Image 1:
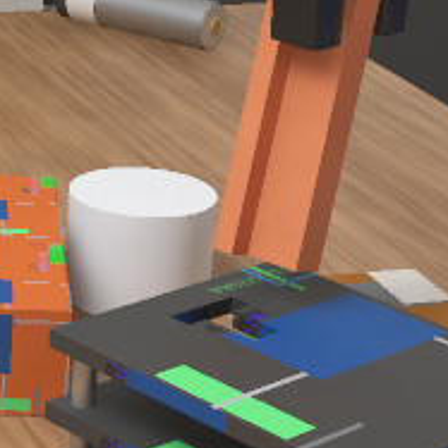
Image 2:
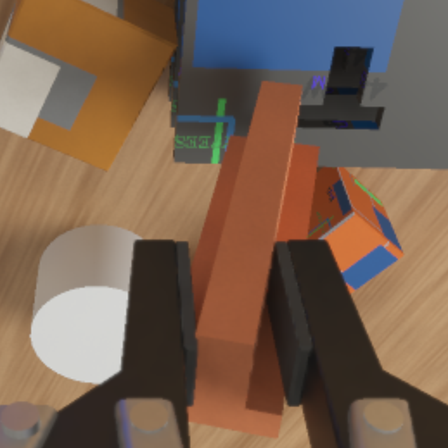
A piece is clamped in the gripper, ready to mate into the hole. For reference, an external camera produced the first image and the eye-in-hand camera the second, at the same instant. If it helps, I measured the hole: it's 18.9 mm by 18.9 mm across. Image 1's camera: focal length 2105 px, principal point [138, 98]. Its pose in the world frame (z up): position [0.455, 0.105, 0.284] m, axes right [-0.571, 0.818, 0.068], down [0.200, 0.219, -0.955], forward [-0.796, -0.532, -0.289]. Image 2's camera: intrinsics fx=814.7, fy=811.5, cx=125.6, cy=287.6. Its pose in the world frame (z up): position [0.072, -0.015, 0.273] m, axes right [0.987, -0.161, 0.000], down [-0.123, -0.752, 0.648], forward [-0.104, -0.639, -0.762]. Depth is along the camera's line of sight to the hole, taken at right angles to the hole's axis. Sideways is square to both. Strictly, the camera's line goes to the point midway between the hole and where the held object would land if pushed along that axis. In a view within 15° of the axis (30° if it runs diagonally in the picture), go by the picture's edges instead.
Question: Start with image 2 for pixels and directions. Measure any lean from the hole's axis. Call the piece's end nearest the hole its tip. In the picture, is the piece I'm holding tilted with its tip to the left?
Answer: No

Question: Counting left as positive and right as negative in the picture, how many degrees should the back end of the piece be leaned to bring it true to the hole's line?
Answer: -14°

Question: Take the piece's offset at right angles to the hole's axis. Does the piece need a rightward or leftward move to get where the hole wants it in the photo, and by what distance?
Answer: Rightward, 15.2 mm

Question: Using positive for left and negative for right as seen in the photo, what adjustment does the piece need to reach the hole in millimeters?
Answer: -15.2 mm
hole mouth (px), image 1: [233, 320]
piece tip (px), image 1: [273, 260]
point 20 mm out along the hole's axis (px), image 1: [241, 231]
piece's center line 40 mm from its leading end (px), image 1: [314, 77]
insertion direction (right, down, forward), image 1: [-0.07, 0.96, 0.29]
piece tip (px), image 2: [276, 124]
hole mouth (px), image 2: [345, 89]
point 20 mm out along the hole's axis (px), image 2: [366, 137]
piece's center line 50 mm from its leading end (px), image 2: [242, 281]
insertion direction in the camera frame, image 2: [0.00, -0.65, 0.76]
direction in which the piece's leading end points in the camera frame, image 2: [0.24, -0.65, 0.72]
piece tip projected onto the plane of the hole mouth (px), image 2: [270, 103]
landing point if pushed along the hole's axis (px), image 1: [269, 299]

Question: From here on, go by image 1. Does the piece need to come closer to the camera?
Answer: Yes.

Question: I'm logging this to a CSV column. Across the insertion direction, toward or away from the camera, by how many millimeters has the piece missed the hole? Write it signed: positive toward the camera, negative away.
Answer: -14.0
